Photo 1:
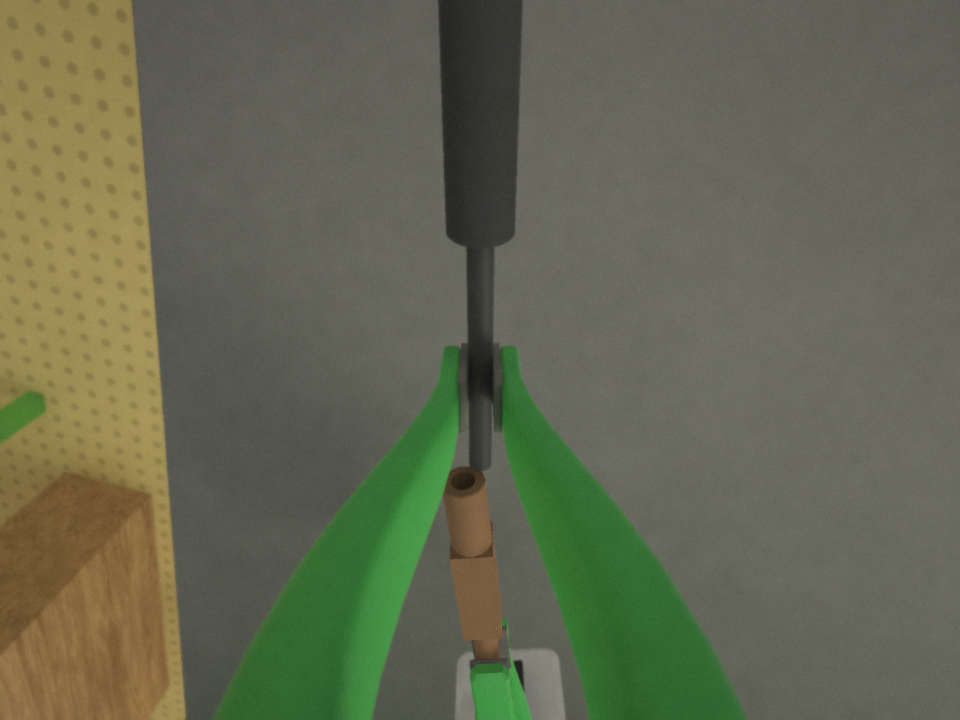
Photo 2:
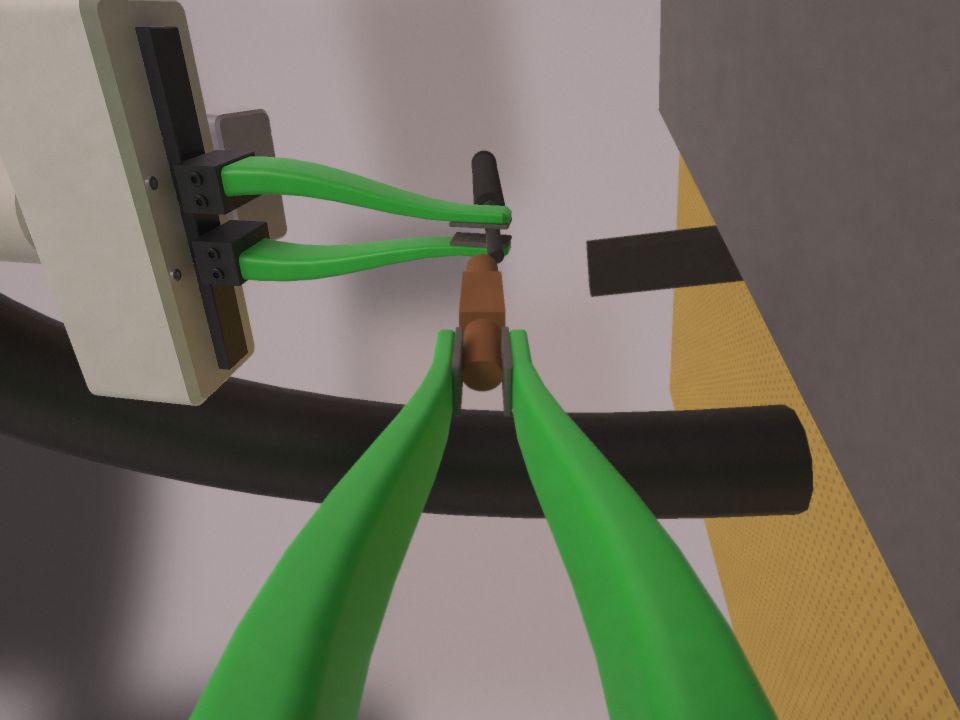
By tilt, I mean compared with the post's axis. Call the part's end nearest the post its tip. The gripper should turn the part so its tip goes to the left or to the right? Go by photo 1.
So the tip goes to the right.

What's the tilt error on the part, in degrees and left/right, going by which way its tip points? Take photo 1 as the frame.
5° left

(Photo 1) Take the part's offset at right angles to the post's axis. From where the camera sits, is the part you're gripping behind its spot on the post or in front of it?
In front

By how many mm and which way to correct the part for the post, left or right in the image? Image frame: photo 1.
4 mm right

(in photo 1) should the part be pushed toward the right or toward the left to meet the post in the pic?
toward the right

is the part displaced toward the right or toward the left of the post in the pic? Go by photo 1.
toward the left
